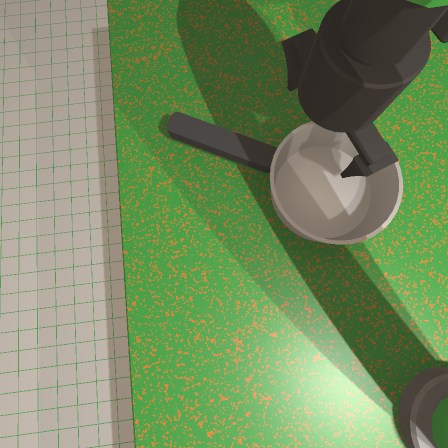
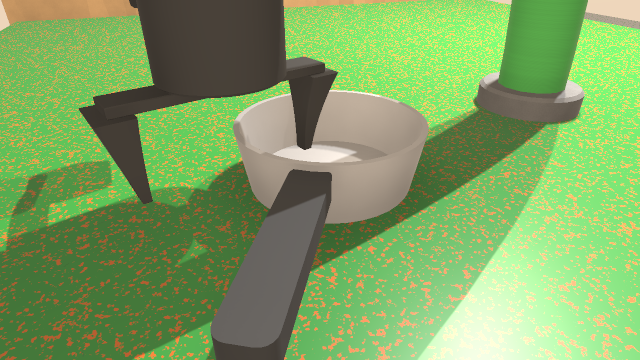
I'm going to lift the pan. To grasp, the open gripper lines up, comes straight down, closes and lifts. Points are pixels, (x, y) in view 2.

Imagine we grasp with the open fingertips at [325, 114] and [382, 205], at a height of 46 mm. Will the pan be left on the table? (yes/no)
yes
